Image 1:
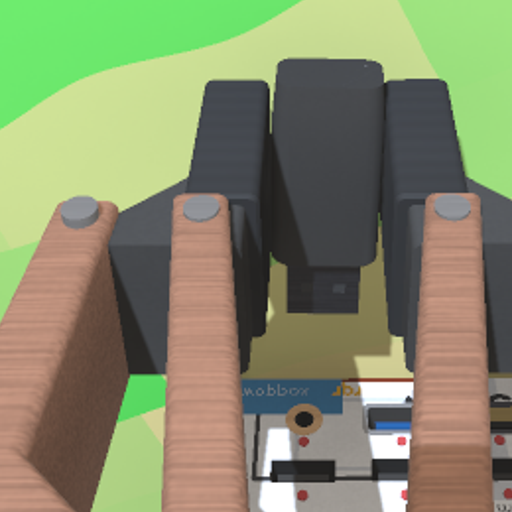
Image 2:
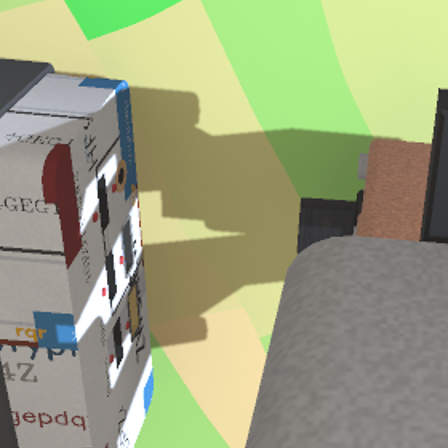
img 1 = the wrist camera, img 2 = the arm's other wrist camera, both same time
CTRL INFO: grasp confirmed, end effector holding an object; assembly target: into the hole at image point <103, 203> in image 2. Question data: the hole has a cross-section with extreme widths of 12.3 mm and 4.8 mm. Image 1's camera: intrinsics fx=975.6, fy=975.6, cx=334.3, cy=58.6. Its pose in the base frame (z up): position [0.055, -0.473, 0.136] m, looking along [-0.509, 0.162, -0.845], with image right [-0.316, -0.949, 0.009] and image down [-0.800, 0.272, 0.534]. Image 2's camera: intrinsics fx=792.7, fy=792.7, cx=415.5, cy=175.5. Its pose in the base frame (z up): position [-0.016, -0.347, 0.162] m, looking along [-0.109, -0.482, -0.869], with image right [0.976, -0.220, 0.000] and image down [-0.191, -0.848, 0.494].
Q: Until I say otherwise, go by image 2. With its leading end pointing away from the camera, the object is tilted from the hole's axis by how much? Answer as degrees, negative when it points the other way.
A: -5
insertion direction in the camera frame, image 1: [0.00, 0.85, 0.53]
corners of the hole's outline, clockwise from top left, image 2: [104, 171], [109, 222], [102, 234], [96, 183]
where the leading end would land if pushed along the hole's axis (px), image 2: [110, 209]
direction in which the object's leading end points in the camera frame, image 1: [-0.03, 0.89, 0.46]
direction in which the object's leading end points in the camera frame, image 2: [-0.99, -0.07, -0.14]

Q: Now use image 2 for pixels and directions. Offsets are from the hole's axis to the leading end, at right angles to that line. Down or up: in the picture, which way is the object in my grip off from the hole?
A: down

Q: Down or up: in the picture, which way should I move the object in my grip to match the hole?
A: up
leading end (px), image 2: [298, 225]
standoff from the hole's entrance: 39.8 mm
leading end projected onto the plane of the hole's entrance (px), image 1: [323, 454]
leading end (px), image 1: [322, 305]

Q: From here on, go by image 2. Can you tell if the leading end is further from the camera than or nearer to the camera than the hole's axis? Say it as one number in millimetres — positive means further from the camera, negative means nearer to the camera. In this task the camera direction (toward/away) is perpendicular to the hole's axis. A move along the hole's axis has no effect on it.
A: 5.0

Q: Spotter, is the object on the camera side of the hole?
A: No
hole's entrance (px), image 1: [303, 470]
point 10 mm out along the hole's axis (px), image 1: [302, 436]
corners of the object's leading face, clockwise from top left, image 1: [286, 295], [357, 297], [358, 315], [285, 314]
